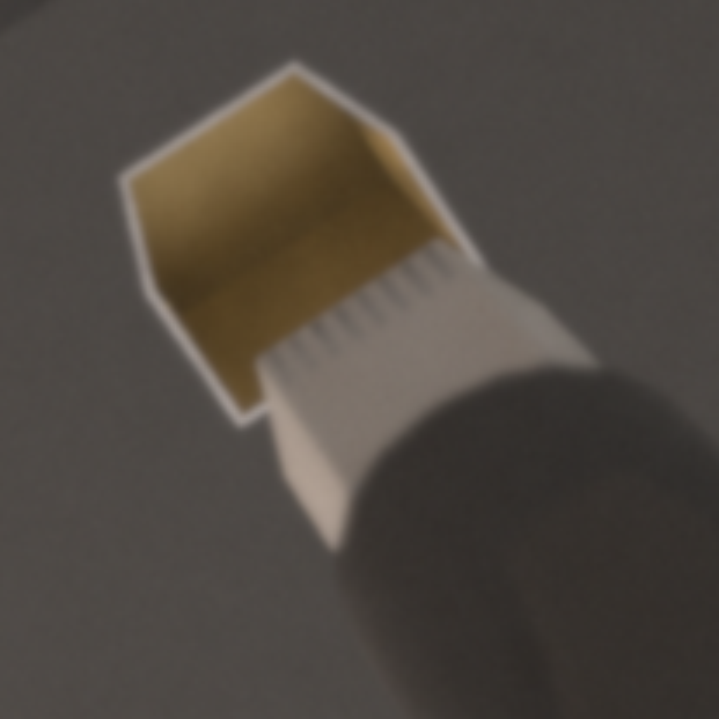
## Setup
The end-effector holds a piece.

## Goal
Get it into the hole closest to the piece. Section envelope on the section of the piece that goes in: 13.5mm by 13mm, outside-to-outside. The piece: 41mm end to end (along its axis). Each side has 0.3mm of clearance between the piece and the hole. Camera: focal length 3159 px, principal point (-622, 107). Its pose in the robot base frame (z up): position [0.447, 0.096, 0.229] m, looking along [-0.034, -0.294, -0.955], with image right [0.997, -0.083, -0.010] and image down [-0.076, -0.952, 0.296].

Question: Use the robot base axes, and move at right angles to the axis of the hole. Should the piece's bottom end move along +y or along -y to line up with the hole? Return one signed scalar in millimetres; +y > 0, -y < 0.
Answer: 1
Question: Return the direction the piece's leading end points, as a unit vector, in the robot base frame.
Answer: [0.00, 0.00, -1.00]
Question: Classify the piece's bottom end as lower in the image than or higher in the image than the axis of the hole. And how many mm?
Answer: 1 mm lower
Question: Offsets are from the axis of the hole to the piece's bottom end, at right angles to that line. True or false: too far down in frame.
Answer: True
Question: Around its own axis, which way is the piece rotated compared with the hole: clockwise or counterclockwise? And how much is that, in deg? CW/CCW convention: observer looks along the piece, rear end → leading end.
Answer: 1° counterclockwise
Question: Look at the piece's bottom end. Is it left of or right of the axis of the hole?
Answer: right
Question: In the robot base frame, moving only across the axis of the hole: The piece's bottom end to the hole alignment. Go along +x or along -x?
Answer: -x
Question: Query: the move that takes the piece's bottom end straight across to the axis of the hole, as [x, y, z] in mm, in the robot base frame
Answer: [-0.6, 0.8, 0.0]
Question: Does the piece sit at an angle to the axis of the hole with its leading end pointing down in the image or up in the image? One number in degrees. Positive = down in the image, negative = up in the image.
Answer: 0
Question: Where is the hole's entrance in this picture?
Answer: (285, 235)
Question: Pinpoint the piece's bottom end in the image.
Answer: (428, 413)
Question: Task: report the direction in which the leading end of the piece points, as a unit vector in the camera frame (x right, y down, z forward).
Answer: [0.01, -0.30, 0.96]
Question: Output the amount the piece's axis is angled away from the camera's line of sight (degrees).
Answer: 29
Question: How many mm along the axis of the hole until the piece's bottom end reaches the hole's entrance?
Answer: 21 mm
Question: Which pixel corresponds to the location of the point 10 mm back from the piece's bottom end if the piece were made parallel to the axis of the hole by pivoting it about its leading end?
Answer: (504, 509)
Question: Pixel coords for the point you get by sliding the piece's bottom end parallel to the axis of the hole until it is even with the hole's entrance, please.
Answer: (298, 249)
